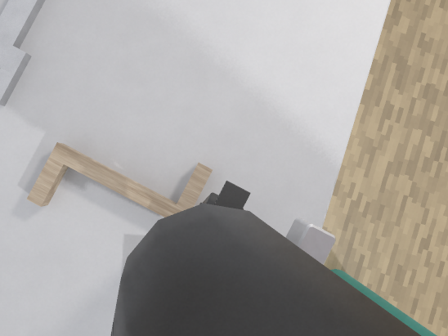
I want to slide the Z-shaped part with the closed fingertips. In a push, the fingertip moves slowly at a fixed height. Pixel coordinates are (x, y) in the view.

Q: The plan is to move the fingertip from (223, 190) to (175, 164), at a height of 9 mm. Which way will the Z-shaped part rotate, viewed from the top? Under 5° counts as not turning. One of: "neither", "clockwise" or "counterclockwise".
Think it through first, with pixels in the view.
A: In the view, it goes mostly left.
The center of mass is at (121, 184).
The push's line passes above the center of mass.
Pushing left, above the center of mass, turns it counterclockwise.
Answer: counterclockwise
